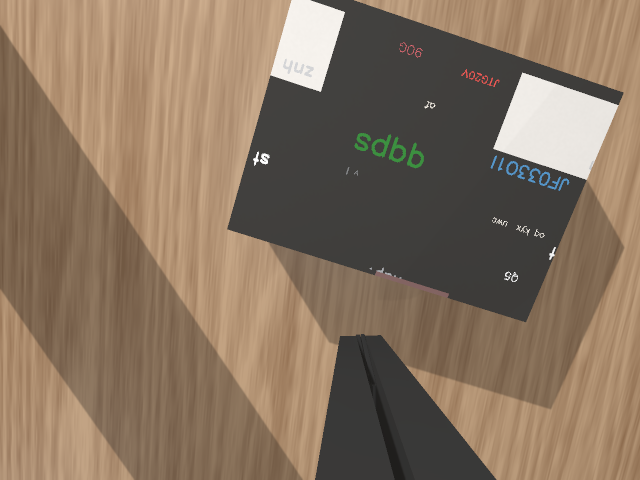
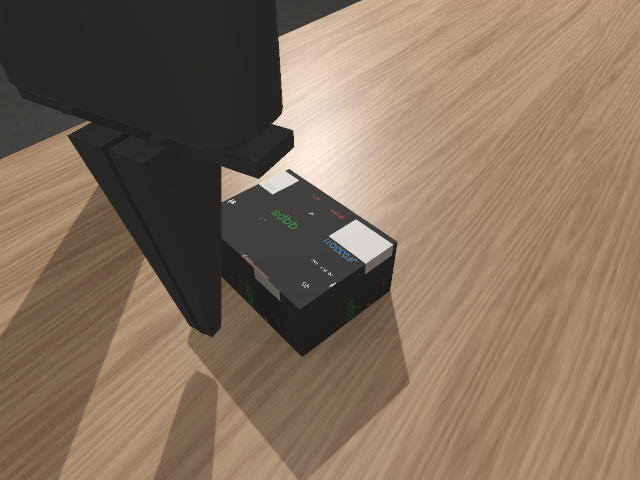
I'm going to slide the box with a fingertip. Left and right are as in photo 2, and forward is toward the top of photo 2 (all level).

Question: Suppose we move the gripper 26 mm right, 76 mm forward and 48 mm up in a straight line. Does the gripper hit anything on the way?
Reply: Yes
